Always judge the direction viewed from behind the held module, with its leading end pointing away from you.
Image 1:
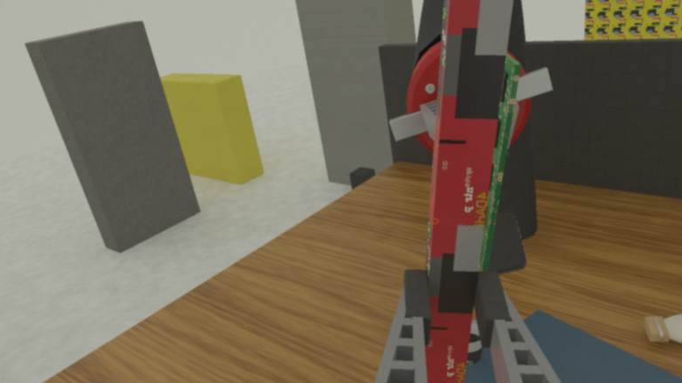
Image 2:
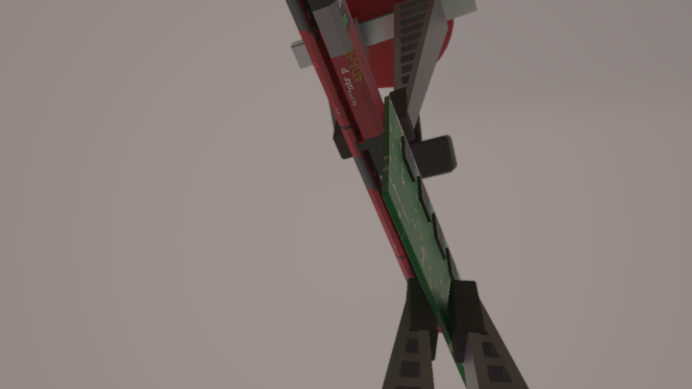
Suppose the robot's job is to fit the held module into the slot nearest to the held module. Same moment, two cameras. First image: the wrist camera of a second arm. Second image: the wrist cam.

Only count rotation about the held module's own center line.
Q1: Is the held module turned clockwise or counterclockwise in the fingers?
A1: Counterclockwise
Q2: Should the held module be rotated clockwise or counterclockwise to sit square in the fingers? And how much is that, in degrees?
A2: 24° clockwise
